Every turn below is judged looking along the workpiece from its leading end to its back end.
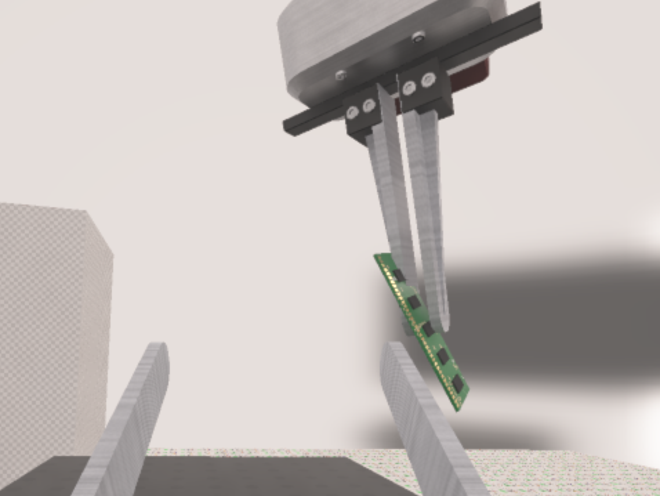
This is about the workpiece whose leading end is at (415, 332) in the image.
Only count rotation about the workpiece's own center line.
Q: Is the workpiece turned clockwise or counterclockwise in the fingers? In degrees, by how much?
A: counterclockwise, 19°
